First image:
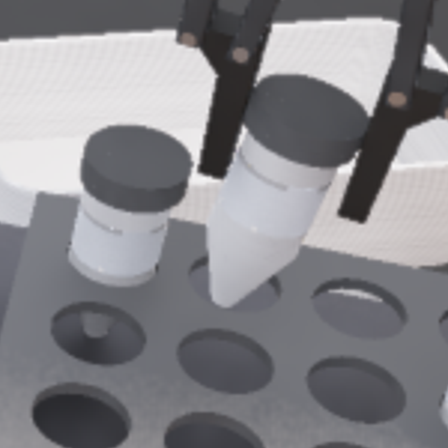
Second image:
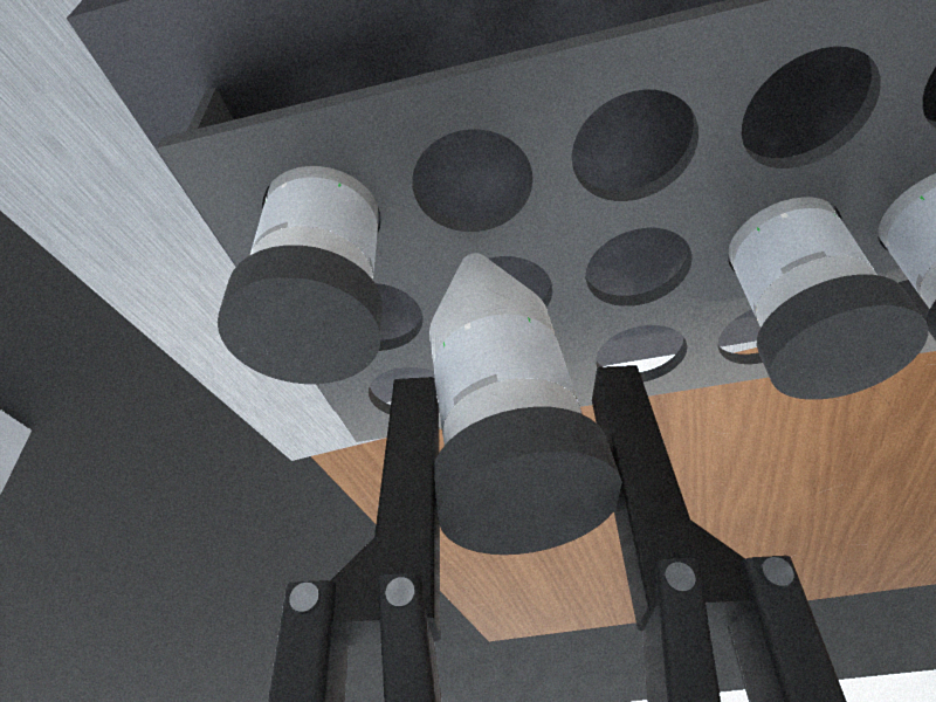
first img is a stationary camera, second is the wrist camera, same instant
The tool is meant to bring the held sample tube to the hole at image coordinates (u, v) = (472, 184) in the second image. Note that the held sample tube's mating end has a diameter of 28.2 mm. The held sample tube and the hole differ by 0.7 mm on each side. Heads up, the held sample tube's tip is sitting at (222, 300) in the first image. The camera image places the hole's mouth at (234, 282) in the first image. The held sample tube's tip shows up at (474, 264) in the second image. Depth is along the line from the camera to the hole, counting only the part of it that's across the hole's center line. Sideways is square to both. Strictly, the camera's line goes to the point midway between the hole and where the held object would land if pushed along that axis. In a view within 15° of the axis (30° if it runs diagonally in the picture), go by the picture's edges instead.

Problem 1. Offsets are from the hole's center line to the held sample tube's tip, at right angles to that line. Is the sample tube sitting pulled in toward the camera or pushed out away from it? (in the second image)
Pushed out away from the camera, 20 mm.
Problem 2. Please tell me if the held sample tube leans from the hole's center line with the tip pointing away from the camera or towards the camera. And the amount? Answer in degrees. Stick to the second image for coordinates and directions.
4.4° away
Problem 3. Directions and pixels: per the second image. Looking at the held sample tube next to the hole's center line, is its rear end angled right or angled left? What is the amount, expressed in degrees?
5.9° right
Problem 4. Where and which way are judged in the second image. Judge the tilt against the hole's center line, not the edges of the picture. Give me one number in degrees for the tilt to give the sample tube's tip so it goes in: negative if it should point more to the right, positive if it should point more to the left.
-5.9°
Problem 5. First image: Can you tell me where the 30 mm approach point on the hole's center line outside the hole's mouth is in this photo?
(258, 208)
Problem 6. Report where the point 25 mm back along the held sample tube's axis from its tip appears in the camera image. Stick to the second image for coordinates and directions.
(489, 328)
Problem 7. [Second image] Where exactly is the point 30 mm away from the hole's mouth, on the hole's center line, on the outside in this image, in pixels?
(478, 266)
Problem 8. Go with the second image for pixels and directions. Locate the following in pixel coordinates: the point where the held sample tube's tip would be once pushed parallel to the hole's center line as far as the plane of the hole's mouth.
(473, 246)
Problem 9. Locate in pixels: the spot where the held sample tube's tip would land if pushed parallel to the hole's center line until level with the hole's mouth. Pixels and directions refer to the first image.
(217, 317)
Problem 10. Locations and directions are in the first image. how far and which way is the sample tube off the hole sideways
2 mm left
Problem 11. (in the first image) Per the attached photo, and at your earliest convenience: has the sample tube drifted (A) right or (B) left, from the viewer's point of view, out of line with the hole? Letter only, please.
B
